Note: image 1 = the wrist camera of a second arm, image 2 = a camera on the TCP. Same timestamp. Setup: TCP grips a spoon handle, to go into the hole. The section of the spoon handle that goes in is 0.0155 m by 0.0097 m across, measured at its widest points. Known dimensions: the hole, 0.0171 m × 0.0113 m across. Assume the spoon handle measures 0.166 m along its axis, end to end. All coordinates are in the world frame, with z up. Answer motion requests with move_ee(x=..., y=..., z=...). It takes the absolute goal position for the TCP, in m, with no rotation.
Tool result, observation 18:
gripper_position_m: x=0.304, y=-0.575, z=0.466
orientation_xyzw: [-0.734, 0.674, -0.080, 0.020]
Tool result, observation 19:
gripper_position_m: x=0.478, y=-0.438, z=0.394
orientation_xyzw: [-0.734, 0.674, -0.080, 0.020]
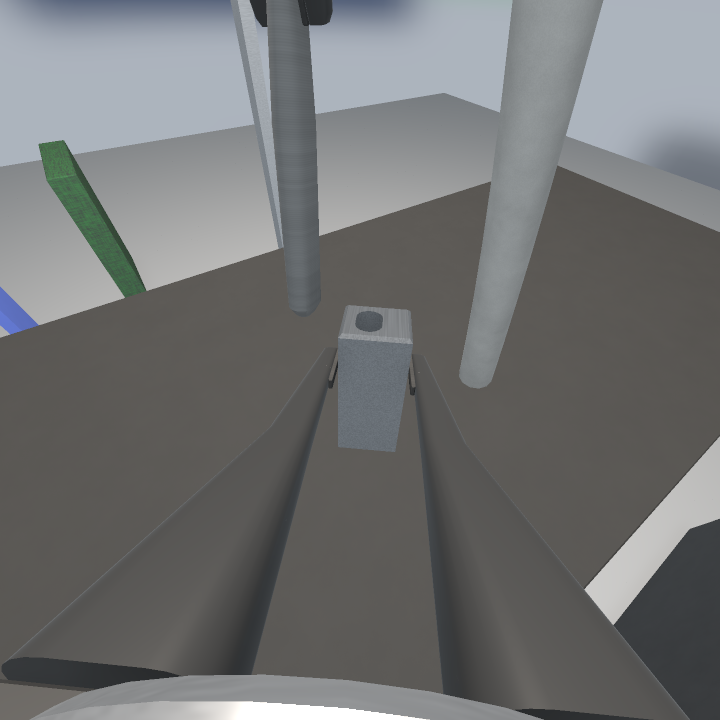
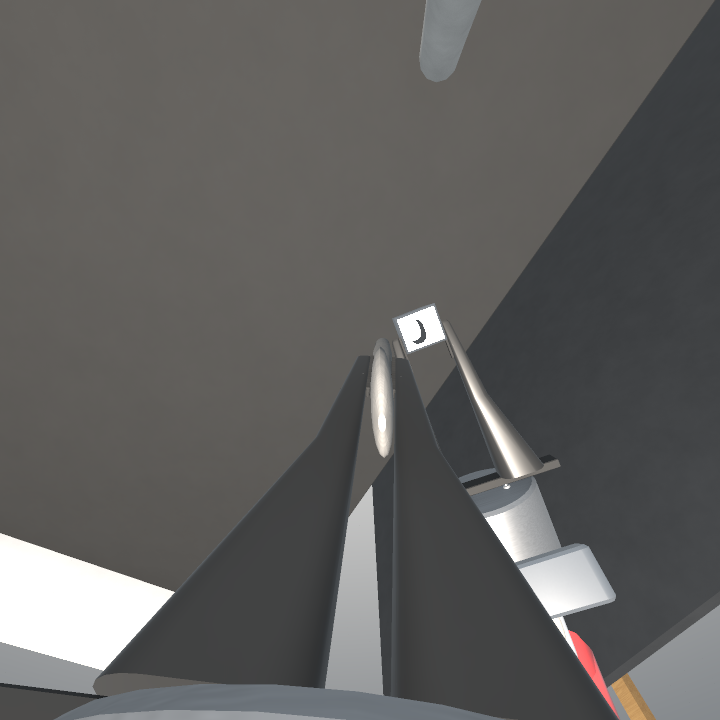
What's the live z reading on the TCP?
0.394 m

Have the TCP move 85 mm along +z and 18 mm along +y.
move_ee(x=0.478, y=-0.420, z=0.479)
